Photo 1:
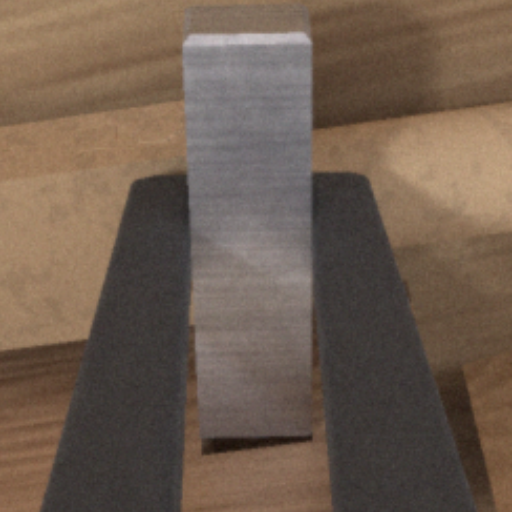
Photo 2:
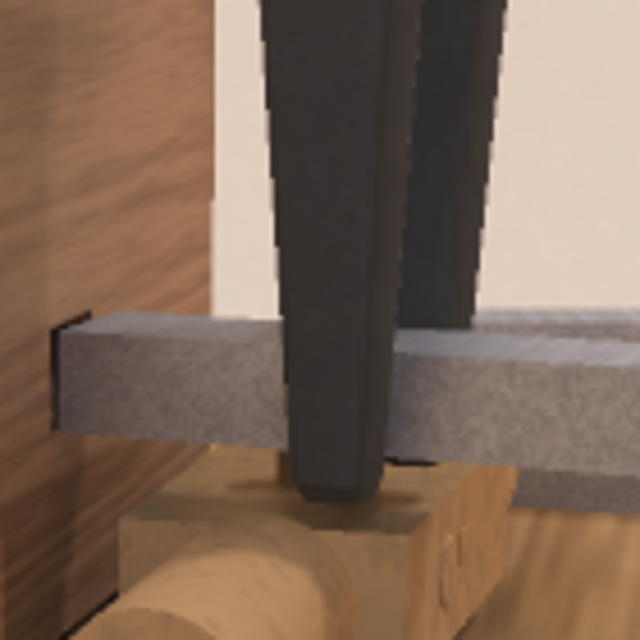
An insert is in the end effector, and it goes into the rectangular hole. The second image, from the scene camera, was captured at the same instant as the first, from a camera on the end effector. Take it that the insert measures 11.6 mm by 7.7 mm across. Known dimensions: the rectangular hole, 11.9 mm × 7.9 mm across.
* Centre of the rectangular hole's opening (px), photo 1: (256, 421)
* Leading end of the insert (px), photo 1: (254, 415)
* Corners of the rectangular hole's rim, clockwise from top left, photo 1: (202, 402), (308, 388), (312, 441), (201, 455)
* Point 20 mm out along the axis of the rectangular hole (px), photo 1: (224, 269)
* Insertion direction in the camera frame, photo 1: [0.16, 0.90, 0.41]
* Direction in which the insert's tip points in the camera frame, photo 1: [0.02, 0.91, 0.41]
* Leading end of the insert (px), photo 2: (82, 370)
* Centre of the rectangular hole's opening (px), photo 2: (71, 369)
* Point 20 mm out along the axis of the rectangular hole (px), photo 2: (328, 380)
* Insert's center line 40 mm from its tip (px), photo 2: (590, 405)
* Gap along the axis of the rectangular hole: 1 mm
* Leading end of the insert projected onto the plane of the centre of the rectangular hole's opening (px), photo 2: (71, 369)
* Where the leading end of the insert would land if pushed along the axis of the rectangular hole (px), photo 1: (256, 421)
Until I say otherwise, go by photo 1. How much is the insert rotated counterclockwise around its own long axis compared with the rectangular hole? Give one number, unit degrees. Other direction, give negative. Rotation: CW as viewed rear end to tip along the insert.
0
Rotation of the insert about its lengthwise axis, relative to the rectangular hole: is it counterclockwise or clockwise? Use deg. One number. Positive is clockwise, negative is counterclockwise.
0
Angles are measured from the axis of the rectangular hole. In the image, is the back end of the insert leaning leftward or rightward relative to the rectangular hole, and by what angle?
Rightward, 8°
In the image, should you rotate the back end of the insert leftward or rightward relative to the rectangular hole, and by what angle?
Leftward, 8°
